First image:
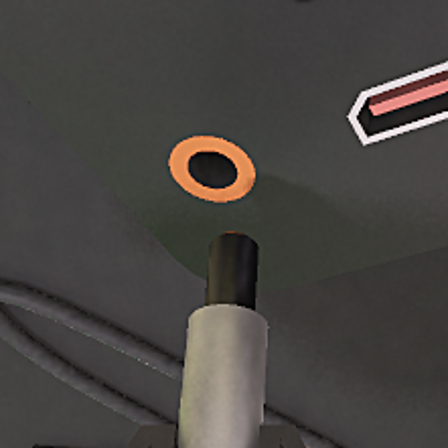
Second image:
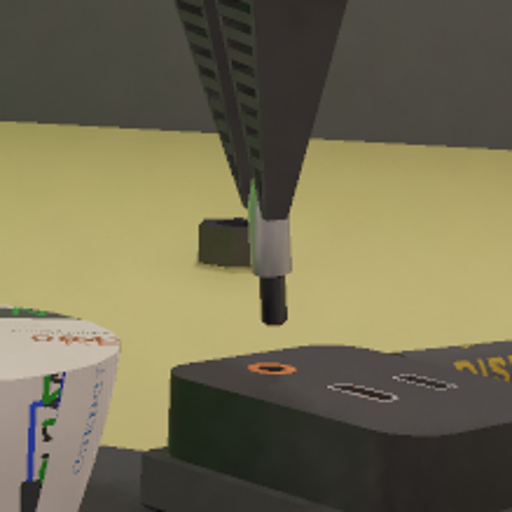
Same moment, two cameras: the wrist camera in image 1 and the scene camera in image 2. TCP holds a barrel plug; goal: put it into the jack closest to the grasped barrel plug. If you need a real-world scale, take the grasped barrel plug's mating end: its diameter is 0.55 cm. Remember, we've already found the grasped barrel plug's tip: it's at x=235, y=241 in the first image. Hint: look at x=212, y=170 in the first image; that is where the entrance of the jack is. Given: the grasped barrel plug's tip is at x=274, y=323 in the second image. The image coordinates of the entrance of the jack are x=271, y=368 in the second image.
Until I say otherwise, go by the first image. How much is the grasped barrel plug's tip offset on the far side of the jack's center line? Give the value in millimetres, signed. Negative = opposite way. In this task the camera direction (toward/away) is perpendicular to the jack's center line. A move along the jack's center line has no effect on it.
0.1
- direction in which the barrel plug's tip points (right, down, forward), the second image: [0.06, 1.00, 0.06]
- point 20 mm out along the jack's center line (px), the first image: x=184, y=301
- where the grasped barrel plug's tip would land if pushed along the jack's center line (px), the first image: x=246, y=179
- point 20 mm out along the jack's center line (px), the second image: x=275, y=272
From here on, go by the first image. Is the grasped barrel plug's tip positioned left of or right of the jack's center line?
right
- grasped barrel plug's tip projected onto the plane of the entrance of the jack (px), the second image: x=272, y=372
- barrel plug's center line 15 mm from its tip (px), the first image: x=226, y=357
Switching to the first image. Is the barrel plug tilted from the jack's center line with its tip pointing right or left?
left
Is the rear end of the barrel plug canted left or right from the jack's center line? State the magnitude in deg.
5 deg right
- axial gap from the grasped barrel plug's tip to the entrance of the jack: 10.1 mm
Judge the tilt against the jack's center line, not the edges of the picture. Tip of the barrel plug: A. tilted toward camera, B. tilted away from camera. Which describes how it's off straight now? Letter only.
A
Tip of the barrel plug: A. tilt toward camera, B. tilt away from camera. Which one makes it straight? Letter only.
B
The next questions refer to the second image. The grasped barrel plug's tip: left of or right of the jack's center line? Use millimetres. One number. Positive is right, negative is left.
0.2
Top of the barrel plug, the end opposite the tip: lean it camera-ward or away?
Away
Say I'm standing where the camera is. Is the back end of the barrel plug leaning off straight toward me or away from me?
Toward
